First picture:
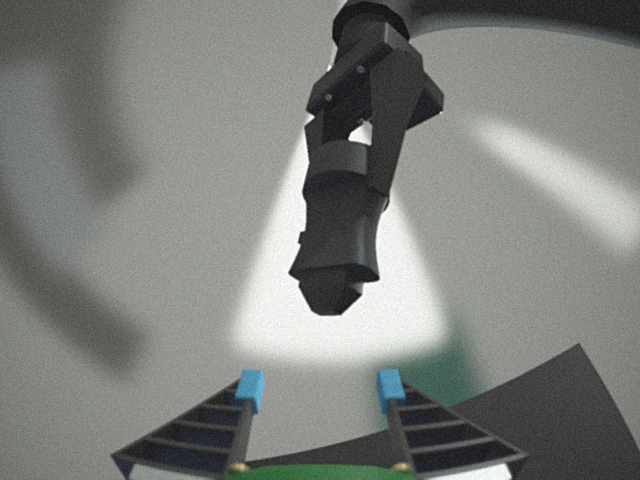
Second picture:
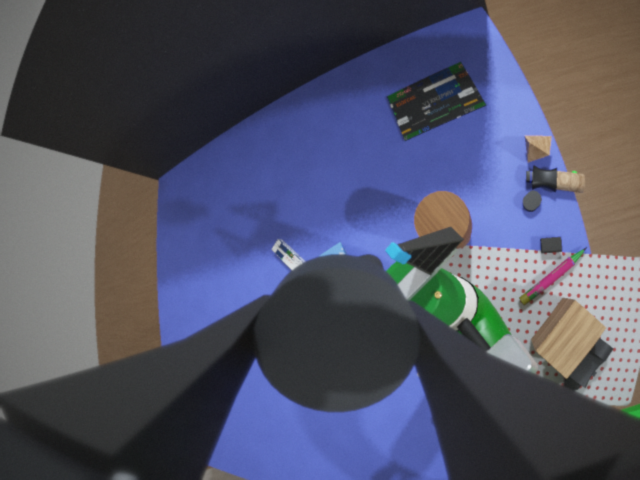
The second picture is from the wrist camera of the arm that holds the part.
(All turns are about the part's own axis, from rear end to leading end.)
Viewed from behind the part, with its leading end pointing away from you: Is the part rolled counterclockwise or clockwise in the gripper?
counterclockwise
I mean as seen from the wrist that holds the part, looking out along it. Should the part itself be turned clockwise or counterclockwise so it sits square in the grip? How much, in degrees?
18 deg clockwise
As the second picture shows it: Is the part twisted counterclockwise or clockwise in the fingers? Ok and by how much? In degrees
18 deg counterclockwise
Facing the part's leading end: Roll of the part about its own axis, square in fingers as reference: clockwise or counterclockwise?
clockwise
